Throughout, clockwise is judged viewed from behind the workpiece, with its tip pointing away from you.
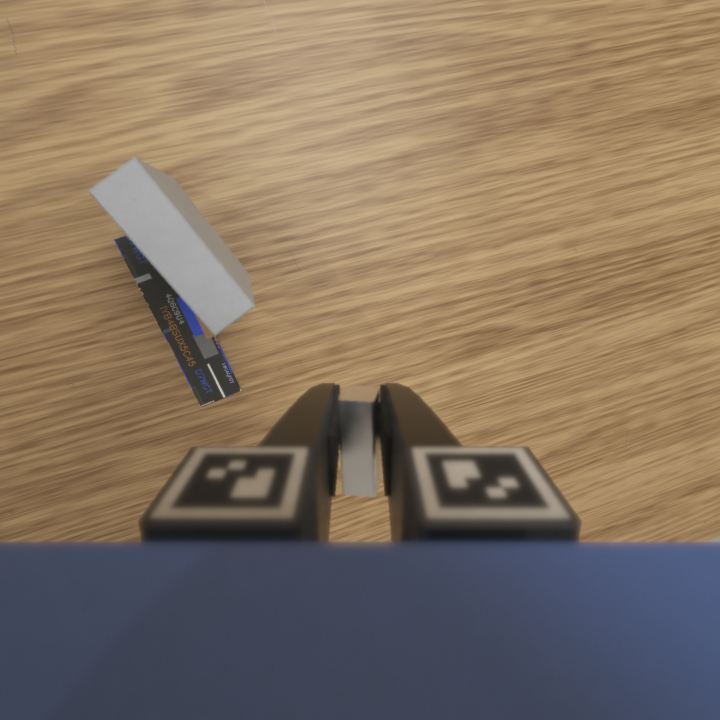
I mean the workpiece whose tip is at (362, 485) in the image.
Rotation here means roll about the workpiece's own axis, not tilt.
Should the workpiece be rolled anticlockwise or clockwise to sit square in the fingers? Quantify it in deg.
12° anticlockwise
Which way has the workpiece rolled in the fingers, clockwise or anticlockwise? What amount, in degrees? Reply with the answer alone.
12° clockwise
